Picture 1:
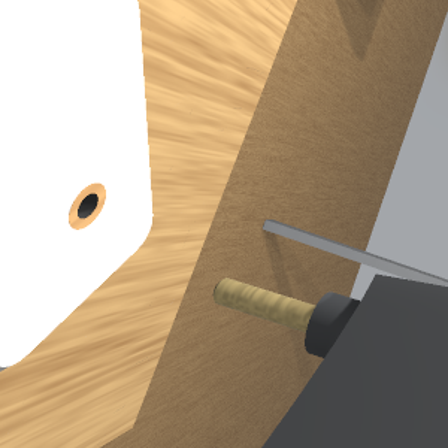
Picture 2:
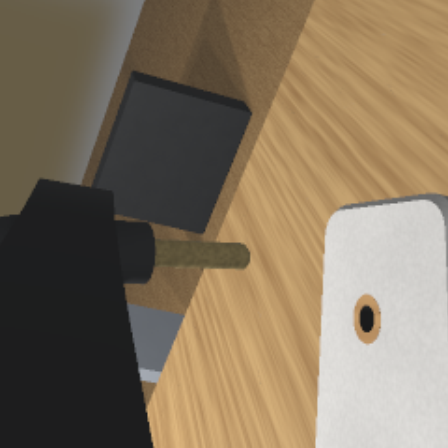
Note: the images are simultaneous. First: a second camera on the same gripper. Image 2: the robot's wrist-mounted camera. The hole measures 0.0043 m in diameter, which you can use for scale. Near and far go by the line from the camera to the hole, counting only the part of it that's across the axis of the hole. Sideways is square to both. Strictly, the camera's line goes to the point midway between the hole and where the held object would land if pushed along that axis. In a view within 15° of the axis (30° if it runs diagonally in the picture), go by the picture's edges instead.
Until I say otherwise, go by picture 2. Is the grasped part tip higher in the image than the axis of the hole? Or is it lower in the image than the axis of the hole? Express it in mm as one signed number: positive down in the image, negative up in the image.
-5.4
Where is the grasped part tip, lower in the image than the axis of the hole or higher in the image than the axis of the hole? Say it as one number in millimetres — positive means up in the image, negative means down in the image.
5.4
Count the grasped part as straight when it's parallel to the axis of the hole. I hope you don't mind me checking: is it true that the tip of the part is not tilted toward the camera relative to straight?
Yes
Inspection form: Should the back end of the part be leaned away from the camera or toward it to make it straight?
The back end should be leaned 5° away from the camera.
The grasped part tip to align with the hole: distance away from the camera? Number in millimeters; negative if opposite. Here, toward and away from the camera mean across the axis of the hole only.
2.0
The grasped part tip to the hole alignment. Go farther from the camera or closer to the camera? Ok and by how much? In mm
farther, 2.0 mm
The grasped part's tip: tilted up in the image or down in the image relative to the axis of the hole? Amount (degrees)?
up, 9 degrees
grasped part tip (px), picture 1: (219, 289)
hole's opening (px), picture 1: (87, 206)
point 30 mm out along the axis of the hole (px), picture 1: (260, 266)
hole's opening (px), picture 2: (366, 318)
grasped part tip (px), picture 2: (245, 256)
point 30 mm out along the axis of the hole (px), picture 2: (206, 283)
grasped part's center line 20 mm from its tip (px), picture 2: (132, 251)
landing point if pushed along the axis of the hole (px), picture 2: (375, 286)
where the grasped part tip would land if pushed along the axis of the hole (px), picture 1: (79, 239)
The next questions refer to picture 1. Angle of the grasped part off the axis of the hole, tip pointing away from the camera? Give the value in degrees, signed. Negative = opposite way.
10
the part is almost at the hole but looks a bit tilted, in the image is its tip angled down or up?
its tip is angled down.
